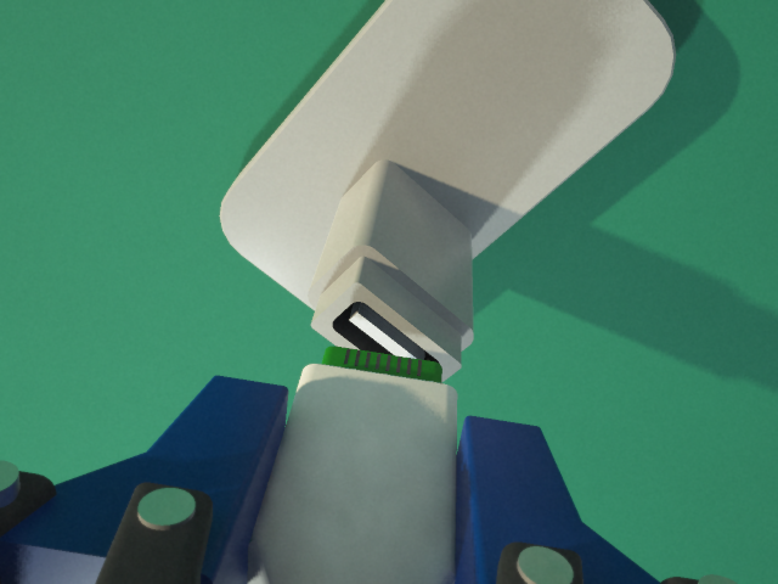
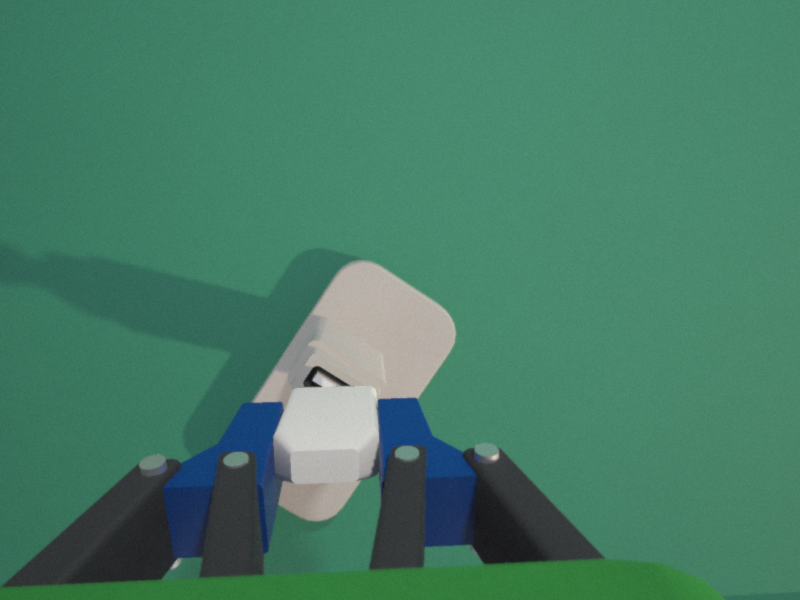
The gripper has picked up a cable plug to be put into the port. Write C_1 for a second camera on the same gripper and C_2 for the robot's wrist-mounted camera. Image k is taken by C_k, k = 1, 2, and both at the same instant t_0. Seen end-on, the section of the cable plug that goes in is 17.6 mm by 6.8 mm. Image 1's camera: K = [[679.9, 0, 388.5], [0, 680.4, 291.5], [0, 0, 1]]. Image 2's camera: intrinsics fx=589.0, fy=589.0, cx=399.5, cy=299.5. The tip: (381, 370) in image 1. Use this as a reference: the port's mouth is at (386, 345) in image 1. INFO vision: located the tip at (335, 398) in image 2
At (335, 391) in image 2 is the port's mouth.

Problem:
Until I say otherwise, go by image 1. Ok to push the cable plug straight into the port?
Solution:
No. Turn the cable plug 34.6 degrees clockwise, as seen from its rear end. Then guide it straight in.
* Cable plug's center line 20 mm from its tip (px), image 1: (365, 473)
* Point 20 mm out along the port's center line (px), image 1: (372, 438)
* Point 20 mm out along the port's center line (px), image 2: (332, 417)
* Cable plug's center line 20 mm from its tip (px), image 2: (331, 426)
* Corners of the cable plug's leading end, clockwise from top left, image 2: (301, 387), (368, 385), (368, 409), (302, 411)
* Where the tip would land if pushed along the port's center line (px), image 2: (336, 391)
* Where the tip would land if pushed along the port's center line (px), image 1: (385, 345)
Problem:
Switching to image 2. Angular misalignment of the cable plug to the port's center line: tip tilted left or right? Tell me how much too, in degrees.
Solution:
0.0 degrees
